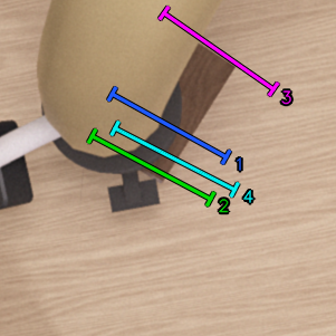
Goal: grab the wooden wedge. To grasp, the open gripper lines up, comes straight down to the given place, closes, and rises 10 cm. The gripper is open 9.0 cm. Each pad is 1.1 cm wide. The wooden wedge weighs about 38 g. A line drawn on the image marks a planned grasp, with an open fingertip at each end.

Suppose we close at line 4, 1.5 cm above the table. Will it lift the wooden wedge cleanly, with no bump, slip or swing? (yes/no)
yes
